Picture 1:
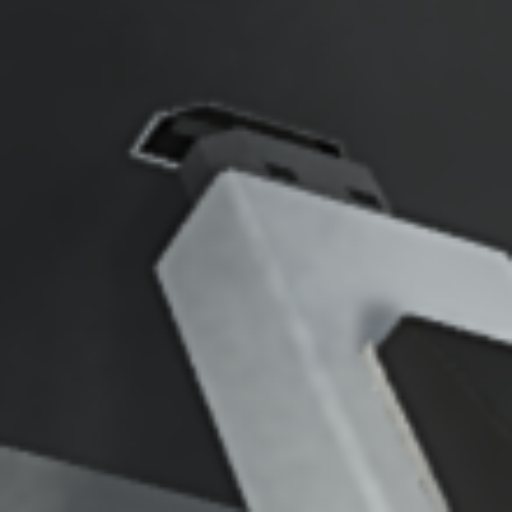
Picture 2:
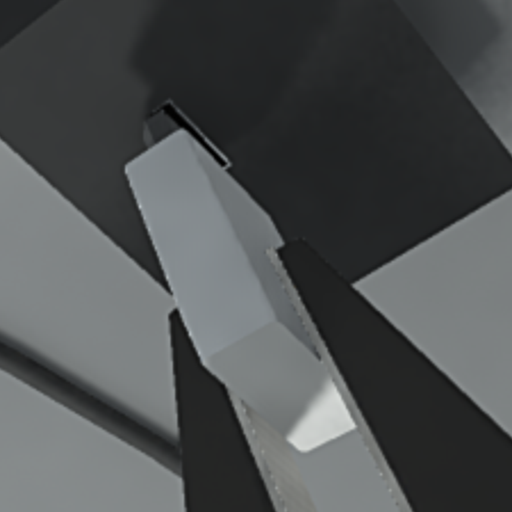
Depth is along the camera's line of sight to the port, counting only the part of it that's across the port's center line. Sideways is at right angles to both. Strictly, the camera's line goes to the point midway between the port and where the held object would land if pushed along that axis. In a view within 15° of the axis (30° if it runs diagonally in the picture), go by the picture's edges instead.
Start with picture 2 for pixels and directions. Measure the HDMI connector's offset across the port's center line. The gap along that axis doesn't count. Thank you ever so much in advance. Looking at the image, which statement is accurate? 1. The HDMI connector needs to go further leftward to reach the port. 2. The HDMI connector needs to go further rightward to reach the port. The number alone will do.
2

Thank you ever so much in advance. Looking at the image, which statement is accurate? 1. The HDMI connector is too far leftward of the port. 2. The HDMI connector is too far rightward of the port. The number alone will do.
1

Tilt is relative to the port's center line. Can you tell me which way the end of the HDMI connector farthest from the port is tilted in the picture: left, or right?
Left

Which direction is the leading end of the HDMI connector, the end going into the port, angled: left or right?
right

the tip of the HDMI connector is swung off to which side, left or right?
right

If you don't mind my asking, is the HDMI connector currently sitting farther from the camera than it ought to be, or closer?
closer

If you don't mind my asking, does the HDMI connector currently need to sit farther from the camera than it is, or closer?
farther

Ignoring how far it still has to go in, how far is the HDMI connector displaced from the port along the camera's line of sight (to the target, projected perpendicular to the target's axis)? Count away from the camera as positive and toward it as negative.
-1.5 mm
